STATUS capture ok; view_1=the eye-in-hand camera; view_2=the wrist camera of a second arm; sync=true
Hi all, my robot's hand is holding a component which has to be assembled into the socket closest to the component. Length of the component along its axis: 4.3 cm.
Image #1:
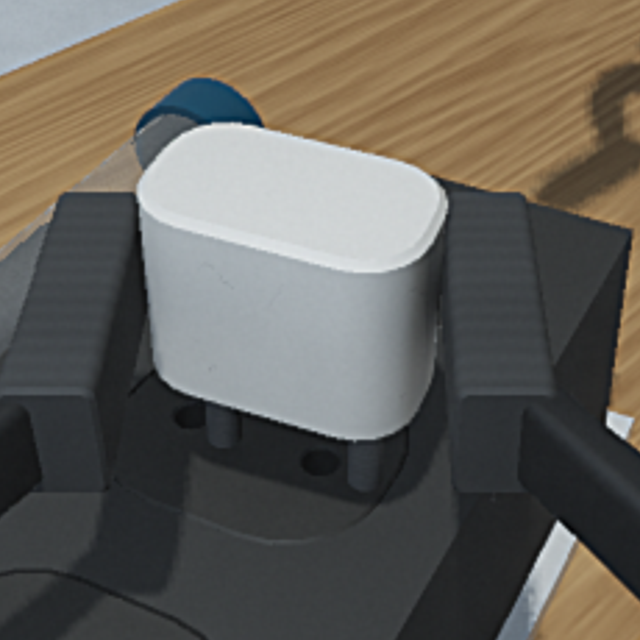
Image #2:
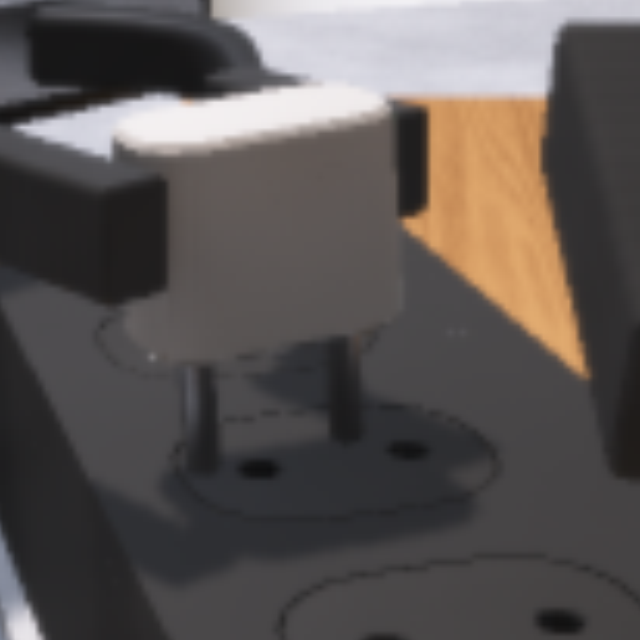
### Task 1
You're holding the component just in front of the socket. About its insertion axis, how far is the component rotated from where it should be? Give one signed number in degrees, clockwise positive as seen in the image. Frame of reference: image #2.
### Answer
-7°
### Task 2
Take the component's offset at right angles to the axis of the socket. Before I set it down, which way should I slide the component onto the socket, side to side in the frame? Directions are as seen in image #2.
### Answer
Right
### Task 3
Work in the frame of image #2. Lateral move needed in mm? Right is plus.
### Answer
7.0 mm
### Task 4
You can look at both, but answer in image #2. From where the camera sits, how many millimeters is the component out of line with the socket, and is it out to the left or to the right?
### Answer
7.0 mm, to the left
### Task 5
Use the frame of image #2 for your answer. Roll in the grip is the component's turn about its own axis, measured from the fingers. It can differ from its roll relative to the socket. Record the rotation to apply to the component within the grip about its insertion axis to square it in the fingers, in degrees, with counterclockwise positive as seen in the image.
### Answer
+20°
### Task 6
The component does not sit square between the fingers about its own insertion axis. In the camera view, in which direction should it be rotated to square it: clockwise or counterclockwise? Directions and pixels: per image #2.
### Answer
Counterclockwise
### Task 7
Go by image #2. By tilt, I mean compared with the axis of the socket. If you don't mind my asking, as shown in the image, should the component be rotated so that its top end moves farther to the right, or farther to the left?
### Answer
Its top end should move 3° farther to the right.
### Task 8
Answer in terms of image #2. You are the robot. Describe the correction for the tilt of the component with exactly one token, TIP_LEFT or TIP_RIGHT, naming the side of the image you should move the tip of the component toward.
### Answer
TIP_LEFT
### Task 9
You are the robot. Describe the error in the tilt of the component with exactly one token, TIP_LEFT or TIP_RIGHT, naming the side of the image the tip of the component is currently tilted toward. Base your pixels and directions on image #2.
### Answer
TIP_RIGHT
